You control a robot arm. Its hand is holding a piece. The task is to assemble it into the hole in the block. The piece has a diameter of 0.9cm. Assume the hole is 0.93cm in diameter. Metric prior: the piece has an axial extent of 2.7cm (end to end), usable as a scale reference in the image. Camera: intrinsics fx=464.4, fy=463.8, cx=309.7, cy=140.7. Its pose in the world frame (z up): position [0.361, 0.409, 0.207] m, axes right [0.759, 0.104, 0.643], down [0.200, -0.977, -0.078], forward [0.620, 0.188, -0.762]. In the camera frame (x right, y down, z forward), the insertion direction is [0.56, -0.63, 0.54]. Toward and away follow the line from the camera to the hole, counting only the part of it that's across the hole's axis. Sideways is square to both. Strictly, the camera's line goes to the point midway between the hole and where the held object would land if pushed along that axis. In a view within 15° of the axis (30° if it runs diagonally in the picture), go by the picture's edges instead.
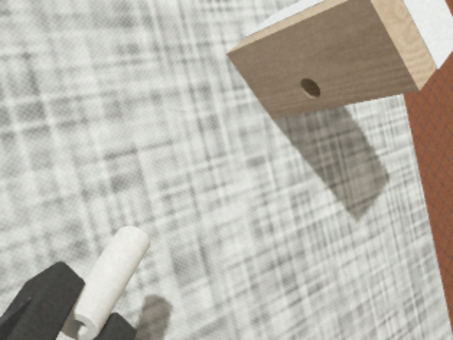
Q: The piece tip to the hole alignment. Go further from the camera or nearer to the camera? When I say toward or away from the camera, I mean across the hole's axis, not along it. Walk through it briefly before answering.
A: Tip at (133, 239), hole at (310, 88)
Gap along the axis ≈ 84.2 mm
Pushed straight in, it lands at (313, 63)
Its miss has a component of 19.7 px nearer to the camera
Scale that way ≈ 1.7 px/mm
Offset = 19.7 / 1.7 = 11.6 mm
=> further
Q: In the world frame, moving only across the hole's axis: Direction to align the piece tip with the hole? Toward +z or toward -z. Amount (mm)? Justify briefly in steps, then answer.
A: Move to the right ≈ 5.6 mm, along [0.73, -0.60, 0.33]
Move further from the camera ≈ 11.6 mm, along [0.25, -0.21, -0.95]
z: 5.6 × 0.33 + 11.6 × -0.95 = -9.2 mm
=> -z, 9.2 mm
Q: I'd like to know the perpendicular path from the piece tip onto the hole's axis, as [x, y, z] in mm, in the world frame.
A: [7.0, -5.7, -9.1]
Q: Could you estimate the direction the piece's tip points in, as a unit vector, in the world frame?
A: [0.52, 0.64, -0.57]
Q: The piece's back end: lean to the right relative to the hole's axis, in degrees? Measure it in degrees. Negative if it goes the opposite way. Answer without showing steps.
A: 11
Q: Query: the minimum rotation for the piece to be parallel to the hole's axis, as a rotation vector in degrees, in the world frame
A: [27, -22, 0]
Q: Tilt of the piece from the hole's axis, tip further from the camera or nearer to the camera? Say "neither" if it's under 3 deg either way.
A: further
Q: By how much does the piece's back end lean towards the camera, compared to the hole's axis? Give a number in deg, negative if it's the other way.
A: 33
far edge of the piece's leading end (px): (126, 250)
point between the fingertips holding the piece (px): (83, 307)
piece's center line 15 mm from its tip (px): (105, 282)
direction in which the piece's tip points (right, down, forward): [0.09, -0.47, 0.88]
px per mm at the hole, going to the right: 2.6
